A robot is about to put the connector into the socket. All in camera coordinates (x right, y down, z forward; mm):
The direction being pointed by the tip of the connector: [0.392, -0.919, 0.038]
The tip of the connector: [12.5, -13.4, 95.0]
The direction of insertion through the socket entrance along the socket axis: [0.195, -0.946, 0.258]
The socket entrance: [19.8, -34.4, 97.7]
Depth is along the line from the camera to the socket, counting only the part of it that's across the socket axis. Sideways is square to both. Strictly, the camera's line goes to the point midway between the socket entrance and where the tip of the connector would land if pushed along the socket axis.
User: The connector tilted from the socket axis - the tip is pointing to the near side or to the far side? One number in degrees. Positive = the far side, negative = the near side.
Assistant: -11.2
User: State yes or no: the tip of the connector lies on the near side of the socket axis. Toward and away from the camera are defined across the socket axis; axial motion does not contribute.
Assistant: No
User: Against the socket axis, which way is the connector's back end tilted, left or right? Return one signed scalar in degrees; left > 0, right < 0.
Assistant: 12.9
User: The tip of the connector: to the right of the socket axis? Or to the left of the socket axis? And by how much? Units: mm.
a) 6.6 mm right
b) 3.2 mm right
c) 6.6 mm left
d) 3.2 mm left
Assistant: d
